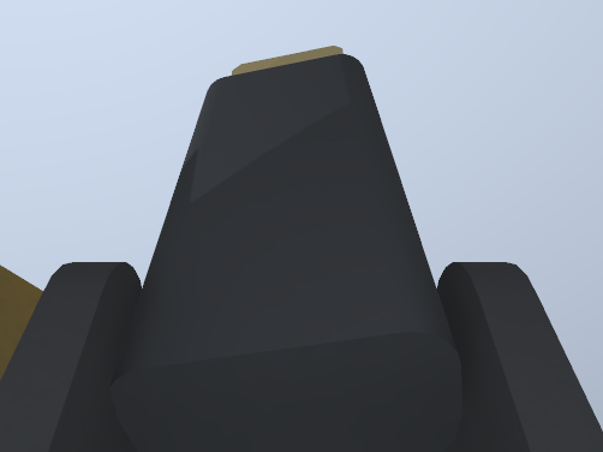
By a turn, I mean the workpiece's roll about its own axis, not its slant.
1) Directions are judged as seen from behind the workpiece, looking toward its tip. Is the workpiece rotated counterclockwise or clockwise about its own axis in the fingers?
Counterclockwise

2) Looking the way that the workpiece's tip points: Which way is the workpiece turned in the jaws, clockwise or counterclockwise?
Counterclockwise
